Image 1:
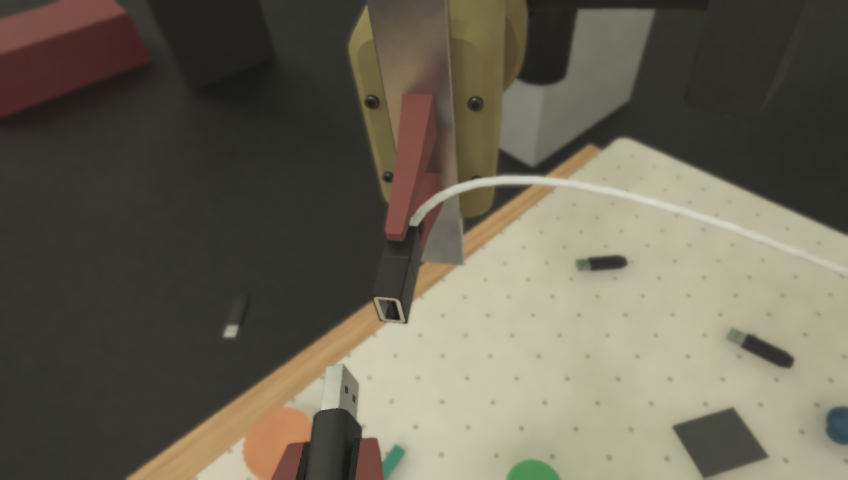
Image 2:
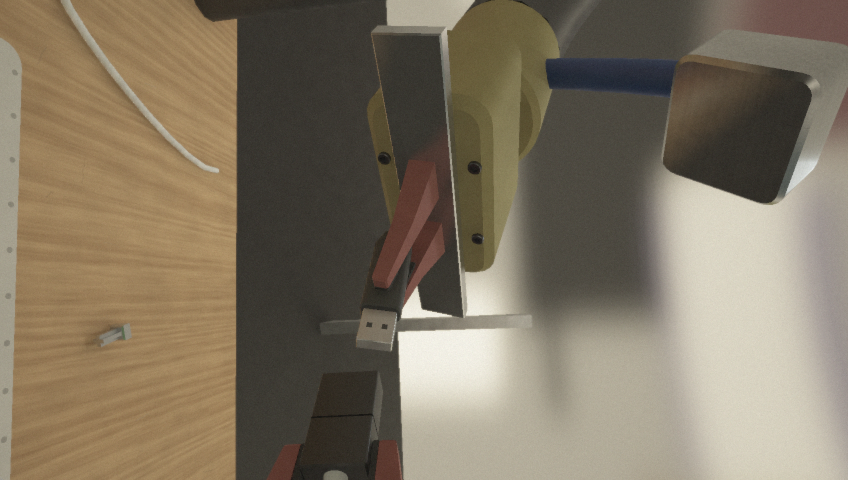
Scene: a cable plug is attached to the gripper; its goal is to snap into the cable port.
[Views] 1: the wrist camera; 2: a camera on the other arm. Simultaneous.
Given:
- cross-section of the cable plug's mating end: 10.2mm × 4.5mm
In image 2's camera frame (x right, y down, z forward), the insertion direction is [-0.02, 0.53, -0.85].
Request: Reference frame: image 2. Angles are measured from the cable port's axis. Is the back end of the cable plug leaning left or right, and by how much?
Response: Right, 2°
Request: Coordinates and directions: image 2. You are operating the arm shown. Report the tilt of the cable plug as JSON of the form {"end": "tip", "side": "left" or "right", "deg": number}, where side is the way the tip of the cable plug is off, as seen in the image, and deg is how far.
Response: {"end": "tip", "side": "left", "deg": 2}
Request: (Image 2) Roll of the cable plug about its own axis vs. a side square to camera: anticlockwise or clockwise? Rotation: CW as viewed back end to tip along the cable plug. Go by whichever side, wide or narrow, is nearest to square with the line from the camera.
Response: Clockwise
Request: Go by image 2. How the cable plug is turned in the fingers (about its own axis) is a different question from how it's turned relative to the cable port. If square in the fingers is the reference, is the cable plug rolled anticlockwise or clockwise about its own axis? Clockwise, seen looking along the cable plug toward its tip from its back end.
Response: Anticlockwise
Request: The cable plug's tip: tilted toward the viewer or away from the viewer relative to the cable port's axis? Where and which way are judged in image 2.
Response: Away
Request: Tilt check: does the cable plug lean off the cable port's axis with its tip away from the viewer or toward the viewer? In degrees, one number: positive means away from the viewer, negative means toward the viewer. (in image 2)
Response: 13
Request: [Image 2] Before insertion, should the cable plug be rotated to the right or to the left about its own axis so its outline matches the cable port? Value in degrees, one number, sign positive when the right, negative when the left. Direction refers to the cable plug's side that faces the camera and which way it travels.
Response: -10
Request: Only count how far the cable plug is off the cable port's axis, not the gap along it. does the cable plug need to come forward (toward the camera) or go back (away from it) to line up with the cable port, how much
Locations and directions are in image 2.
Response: forward, 6 mm
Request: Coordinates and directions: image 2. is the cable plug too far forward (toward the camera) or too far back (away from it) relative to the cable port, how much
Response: too far back, 6 mm
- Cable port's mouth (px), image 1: (389, 310)
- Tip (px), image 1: (343, 374)
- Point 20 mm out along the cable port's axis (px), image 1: (372, 382)
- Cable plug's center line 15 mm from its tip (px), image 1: (337, 437)
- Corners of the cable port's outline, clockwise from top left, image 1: (377, 298), (395, 300), (401, 320), (384, 318)
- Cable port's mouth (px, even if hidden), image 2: (353, 383)
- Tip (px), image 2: (373, 345)
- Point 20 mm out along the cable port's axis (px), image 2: (363, 327)
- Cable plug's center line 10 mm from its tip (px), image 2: (379, 317)
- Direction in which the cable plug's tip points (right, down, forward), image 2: [-0.10, 0.70, -0.71]
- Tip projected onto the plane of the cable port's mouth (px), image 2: (365, 402)
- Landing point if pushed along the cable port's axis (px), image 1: (363, 303)
